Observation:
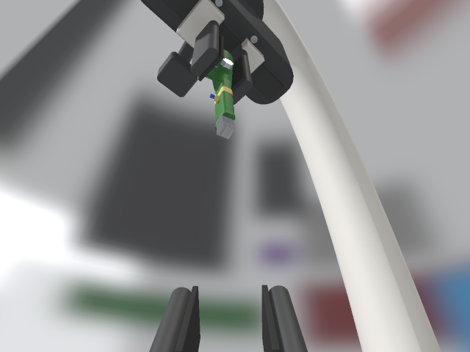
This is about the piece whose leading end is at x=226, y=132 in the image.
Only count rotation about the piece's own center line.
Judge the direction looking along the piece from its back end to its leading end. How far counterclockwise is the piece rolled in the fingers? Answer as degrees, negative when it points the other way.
-16.8
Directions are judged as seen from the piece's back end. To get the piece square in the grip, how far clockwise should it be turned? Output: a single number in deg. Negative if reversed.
-16.8
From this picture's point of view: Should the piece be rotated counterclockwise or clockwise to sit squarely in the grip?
Clockwise
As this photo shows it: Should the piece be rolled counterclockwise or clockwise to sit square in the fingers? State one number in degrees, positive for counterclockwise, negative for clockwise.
-16.8
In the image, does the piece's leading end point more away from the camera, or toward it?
Toward
